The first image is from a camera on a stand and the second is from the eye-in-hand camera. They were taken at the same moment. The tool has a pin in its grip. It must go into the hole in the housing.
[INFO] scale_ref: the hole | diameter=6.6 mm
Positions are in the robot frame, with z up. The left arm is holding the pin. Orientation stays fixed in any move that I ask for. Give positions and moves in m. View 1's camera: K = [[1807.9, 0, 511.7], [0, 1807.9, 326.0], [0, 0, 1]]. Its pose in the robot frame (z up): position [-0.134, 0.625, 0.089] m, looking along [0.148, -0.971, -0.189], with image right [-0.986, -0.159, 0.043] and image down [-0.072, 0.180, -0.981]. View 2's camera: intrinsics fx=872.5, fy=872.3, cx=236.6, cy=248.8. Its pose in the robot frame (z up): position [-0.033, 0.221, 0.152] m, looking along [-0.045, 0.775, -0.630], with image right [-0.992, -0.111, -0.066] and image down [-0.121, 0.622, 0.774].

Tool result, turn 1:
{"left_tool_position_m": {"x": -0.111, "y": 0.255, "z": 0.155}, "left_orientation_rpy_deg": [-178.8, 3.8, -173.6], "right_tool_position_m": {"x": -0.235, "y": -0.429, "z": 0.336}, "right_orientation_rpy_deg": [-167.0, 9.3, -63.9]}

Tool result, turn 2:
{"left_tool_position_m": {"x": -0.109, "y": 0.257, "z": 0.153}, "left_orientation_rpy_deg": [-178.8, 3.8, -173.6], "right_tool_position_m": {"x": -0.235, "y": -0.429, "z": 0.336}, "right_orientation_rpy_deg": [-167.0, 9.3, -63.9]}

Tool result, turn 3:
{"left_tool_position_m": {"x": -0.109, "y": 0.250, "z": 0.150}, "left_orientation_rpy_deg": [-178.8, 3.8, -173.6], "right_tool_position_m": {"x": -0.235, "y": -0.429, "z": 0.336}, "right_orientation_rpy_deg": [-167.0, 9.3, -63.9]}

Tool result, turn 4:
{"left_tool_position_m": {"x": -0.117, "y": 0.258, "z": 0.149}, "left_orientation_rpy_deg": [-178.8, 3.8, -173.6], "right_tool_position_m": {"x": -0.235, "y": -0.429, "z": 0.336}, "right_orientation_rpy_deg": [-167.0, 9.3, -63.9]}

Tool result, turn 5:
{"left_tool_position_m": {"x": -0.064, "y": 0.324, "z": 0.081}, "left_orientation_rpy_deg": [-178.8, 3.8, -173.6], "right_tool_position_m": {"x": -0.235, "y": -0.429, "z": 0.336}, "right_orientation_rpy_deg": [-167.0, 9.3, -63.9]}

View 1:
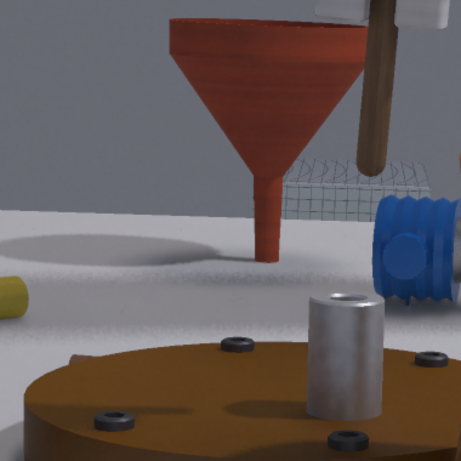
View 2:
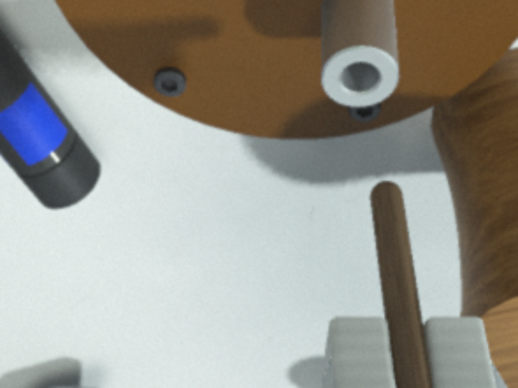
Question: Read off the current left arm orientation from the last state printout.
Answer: [-178.8, 3.8, -173.6]

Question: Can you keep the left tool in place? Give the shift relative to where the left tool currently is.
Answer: {"x": 0.000, "y": 0.000, "z": 0.000}

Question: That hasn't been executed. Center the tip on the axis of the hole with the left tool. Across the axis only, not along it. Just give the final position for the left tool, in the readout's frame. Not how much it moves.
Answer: {"x": -0.060, "y": 0.321, "z": 0.081}
